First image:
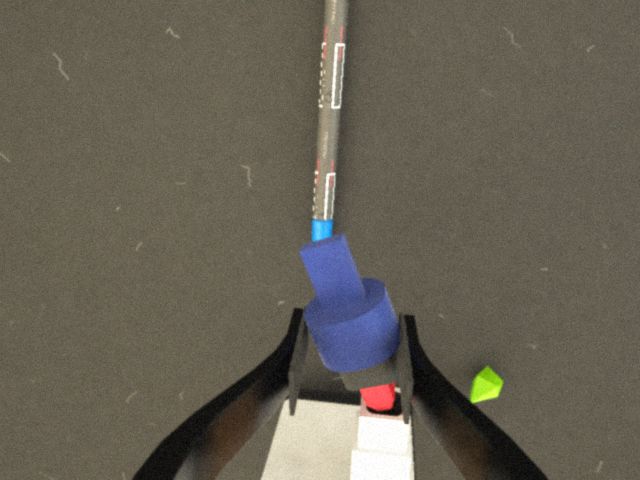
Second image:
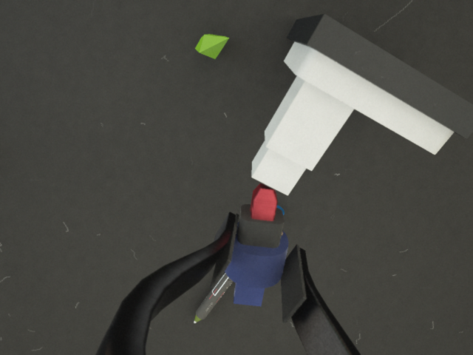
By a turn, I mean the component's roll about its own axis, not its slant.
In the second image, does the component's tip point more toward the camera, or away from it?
Toward
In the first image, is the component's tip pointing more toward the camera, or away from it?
Away
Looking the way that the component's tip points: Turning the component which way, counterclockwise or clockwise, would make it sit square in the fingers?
Counterclockwise
